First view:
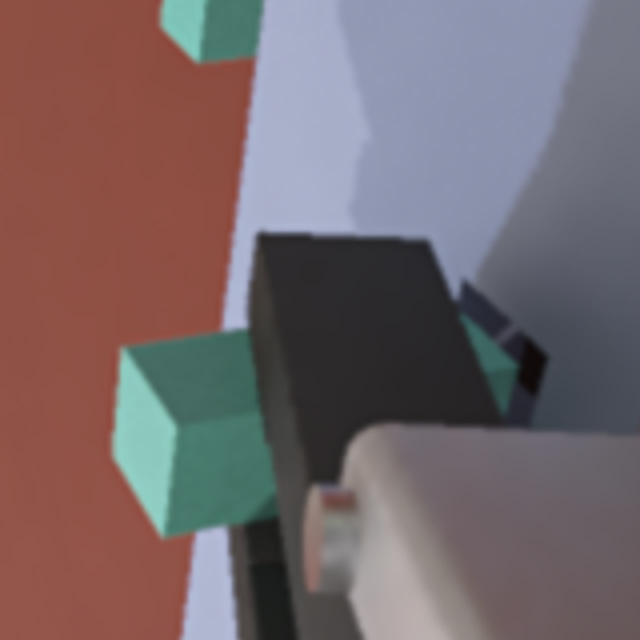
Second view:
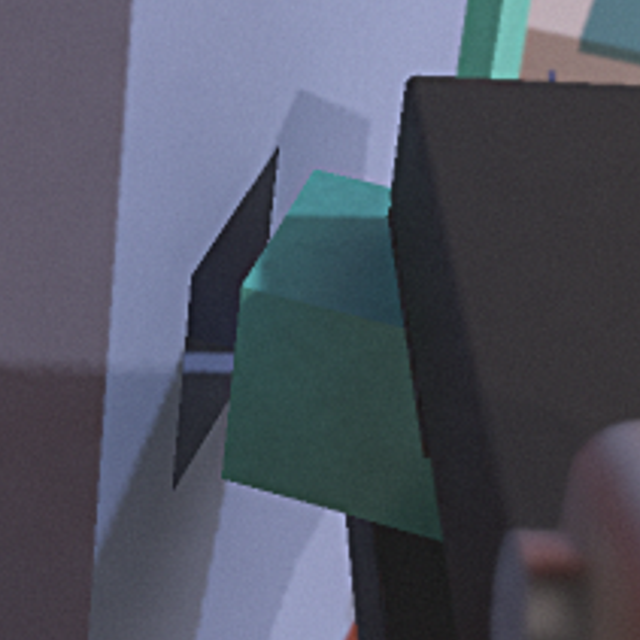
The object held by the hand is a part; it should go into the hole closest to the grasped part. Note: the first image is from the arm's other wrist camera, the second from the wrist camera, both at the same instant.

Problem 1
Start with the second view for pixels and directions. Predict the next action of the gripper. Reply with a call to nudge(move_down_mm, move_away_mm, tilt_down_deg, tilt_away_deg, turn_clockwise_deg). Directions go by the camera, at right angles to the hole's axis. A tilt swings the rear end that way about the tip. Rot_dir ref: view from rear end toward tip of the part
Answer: nudge(0.3, 0.2, 0, -1, 0)
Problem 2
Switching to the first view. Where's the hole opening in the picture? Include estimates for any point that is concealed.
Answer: (488, 376)
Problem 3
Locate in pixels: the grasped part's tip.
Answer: (466, 384)
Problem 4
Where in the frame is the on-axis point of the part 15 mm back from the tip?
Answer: (294, 414)
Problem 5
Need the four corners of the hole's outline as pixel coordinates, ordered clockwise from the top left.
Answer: (462, 276), (549, 356), (515, 479), (435, 394)
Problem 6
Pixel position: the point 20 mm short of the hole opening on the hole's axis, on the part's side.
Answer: (259, 419)
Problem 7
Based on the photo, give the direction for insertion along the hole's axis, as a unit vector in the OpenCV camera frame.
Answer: [0.95, -0.16, 0.27]
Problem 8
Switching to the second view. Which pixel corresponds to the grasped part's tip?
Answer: (268, 322)
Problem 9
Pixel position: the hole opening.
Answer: (226, 317)
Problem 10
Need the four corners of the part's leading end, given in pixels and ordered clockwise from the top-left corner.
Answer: (314, 169), (291, 355), (221, 478), (241, 286)
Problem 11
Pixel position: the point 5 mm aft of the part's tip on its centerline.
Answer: (377, 351)
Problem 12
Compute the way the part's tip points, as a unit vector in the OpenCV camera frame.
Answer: [-0.92, -0.25, 0.31]
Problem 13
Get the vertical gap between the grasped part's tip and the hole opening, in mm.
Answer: 1.9
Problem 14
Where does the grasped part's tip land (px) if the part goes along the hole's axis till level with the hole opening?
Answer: (226, 311)
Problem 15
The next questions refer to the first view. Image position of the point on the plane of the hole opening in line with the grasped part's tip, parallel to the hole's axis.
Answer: (487, 380)
